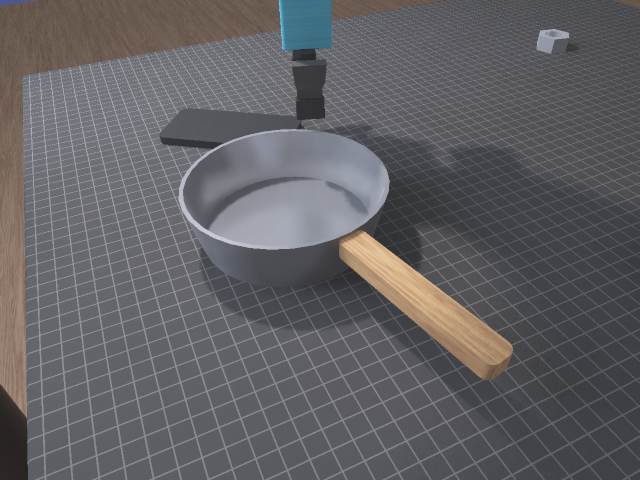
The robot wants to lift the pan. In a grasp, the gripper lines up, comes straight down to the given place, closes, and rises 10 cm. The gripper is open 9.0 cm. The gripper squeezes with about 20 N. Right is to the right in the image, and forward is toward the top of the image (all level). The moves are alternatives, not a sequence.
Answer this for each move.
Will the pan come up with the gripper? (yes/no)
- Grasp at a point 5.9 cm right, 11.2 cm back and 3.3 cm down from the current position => no
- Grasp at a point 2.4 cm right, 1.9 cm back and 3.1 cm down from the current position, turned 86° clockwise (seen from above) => no
